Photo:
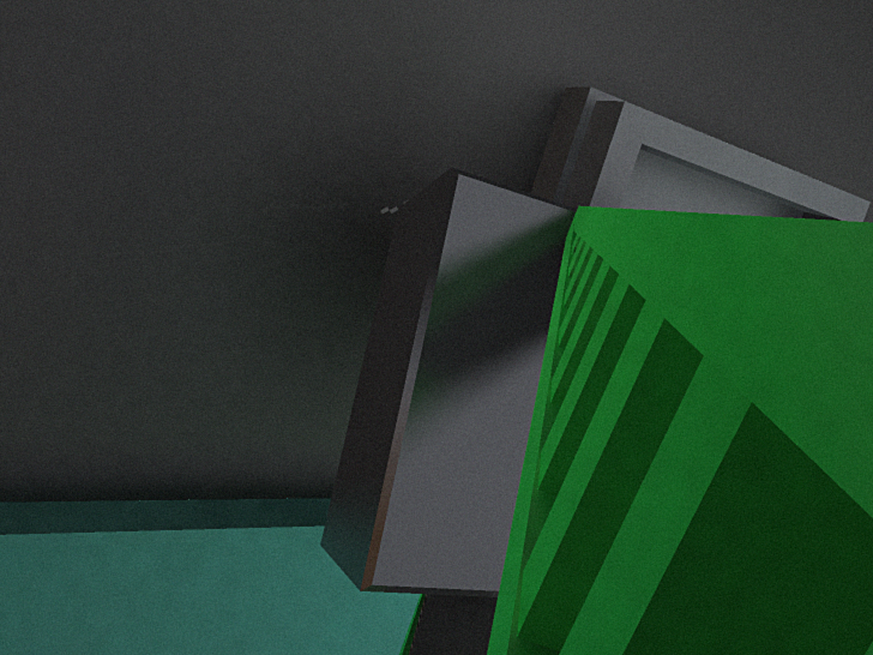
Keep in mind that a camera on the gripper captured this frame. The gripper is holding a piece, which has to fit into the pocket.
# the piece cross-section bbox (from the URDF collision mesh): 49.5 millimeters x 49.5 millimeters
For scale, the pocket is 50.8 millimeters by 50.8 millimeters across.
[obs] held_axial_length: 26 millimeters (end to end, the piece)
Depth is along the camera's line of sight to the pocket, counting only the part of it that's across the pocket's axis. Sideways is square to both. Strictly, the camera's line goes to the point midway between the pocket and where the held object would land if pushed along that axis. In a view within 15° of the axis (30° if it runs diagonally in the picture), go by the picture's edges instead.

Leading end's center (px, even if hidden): [511, 393]
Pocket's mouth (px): [706, 305]
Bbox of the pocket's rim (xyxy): [553, 143, 841, 441]
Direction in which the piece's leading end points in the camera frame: [-0.49, 0.16, 0.86]
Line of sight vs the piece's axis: 24.1°
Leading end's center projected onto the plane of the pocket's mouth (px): [491, 366]

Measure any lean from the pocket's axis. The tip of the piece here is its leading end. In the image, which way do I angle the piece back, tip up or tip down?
Tip up

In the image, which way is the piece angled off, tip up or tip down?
Tip down

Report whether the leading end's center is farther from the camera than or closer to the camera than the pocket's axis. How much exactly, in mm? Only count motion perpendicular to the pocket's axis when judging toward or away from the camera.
29.4 mm closer

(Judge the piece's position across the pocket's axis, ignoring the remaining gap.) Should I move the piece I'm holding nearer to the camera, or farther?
I should move it farther.
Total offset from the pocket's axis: 44.8 mm
